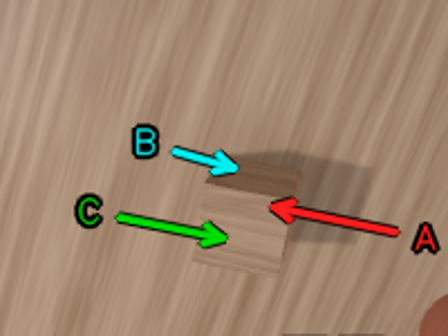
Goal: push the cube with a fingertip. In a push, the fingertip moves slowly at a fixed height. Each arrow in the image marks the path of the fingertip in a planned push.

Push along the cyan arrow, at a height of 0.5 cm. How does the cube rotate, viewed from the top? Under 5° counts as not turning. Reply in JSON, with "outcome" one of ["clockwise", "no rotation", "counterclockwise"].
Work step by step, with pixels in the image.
The push goes from (175, 151) to (233, 167).
In the image, it goes mostly right.
The center of mass is at (249, 214). Projected to the push's height, it's at (254, 204).
The push's line passes above the center of mass.
Pushing right, above the center of mass, turns it clockwise.
Answer: {"outcome": "clockwise"}
